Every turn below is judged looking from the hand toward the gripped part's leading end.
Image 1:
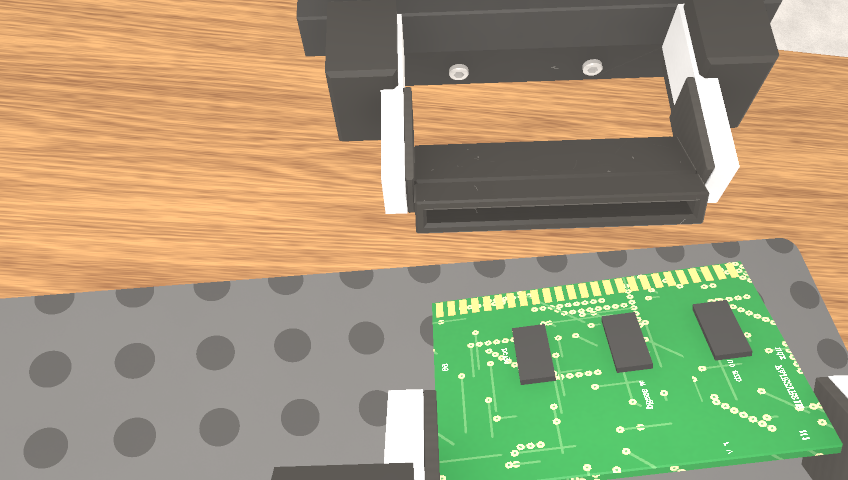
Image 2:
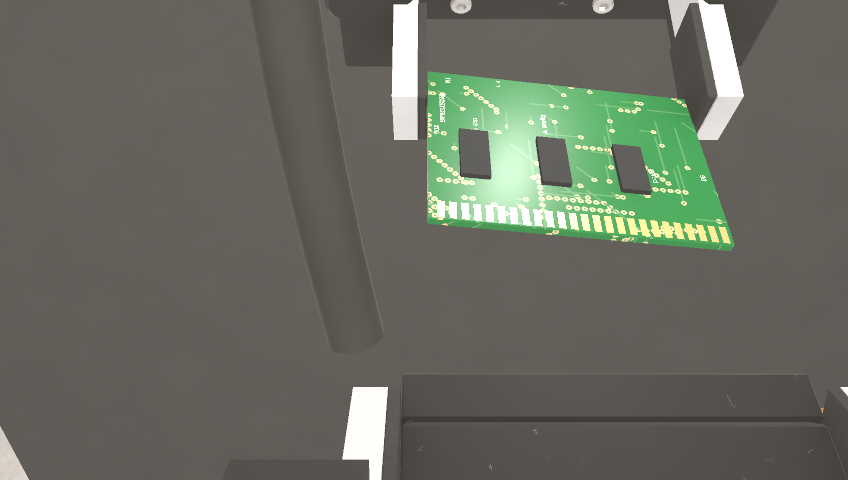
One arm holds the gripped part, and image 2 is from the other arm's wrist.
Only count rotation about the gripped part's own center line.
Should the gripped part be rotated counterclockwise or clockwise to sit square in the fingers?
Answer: Clockwise

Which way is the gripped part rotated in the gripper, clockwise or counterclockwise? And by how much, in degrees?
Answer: Counterclockwise, 8°
